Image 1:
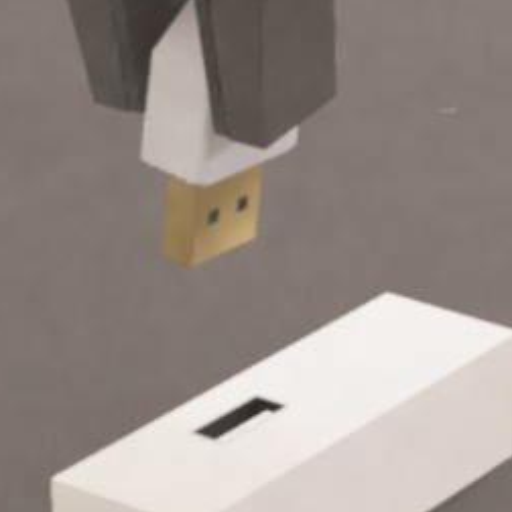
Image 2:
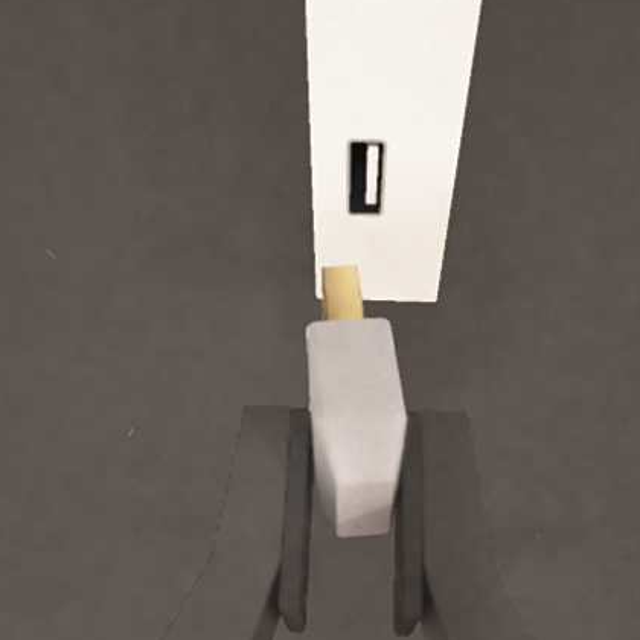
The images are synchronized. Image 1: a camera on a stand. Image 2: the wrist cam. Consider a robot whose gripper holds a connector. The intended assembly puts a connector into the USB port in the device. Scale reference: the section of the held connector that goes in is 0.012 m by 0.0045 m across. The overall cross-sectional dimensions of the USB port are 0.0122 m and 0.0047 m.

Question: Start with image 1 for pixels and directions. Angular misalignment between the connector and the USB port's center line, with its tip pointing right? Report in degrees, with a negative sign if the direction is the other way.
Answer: -6
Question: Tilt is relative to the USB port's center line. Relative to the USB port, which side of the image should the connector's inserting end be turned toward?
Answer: Right
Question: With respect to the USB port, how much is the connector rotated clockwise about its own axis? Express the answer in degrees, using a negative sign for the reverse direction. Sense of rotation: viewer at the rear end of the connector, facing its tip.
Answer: 0
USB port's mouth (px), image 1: [239, 419]
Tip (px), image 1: [207, 247]
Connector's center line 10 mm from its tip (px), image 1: [216, 170]
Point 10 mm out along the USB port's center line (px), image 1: [239, 343]
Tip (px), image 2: [339, 299]
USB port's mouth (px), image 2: [365, 179]
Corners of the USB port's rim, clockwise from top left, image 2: [350, 141], [384, 142], [380, 214], [349, 213]
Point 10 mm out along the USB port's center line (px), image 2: [364, 225]
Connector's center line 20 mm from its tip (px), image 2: [353, 421]
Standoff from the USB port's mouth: 22 mm
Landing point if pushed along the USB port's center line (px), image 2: [345, 190]
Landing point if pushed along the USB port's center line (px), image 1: [209, 419]
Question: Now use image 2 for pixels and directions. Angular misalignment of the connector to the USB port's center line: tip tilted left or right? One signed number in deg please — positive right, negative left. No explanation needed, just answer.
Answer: -7
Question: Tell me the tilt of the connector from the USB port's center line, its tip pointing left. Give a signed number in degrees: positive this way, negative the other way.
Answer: +7
